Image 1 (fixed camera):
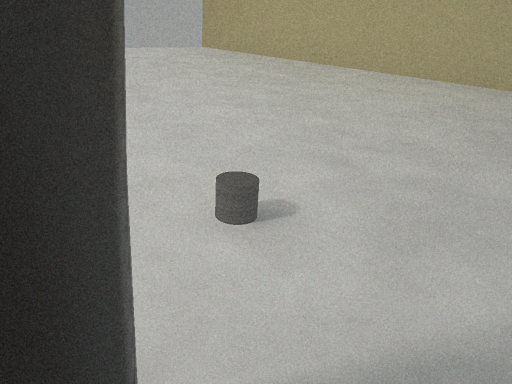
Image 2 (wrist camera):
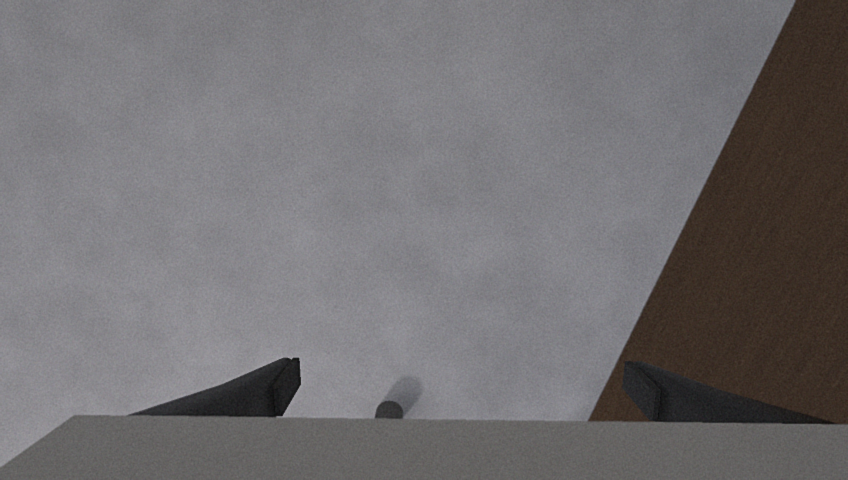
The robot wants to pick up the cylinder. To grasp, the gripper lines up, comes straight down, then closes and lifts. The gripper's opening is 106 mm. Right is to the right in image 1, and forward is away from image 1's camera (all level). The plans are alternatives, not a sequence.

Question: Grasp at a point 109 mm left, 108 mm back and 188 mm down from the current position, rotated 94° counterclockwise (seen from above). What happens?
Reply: It's held firmly, and lifts cleanly.

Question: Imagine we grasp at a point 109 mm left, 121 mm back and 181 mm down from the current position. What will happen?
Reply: It's held firmly, and lifts cleanly.

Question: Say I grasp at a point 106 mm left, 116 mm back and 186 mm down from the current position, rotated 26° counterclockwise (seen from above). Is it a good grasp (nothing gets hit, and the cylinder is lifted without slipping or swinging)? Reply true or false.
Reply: true

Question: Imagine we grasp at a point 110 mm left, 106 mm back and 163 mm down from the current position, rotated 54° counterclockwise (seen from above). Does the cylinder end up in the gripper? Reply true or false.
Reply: false

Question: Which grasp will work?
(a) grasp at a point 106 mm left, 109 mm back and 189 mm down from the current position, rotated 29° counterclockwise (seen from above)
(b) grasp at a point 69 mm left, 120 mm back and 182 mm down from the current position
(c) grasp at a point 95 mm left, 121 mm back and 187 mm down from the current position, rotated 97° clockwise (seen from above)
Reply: (a)

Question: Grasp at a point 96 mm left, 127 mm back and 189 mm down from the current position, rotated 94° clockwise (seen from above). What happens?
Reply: A finger catches its edge, and pushes it aside.

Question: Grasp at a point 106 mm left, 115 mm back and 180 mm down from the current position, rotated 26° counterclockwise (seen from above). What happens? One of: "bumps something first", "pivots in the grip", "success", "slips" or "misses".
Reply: success

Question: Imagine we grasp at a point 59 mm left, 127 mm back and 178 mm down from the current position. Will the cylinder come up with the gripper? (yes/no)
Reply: no

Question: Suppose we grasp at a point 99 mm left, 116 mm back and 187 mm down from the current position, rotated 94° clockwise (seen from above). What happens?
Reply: It's held firmly, and lifts cleanly.
